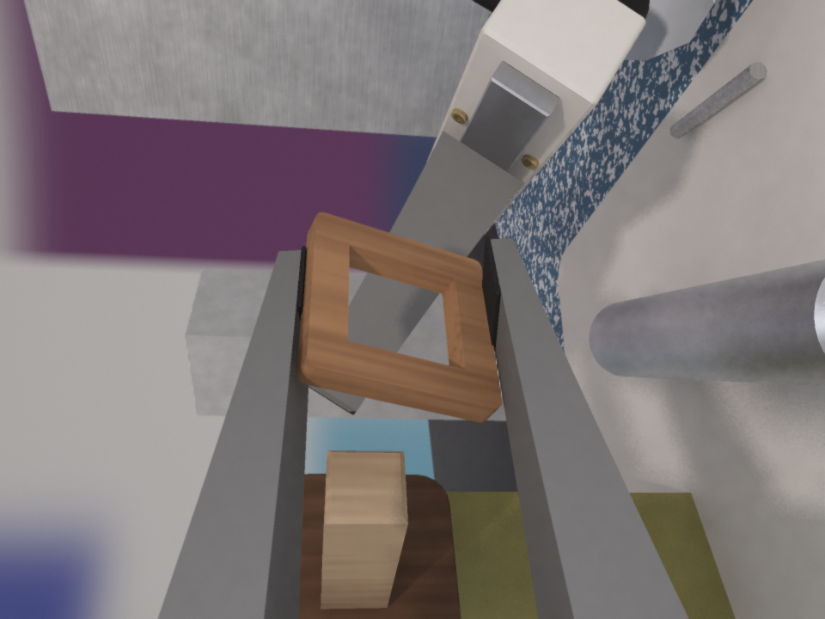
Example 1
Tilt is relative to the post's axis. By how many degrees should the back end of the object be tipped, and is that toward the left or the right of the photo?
19°, toward the left.

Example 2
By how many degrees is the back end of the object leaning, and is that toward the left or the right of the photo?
19°, toward the right.

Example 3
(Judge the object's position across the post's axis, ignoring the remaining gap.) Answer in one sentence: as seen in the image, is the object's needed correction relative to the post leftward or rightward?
Its needed correction is leftward.

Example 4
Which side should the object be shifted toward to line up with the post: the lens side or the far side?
the lens side
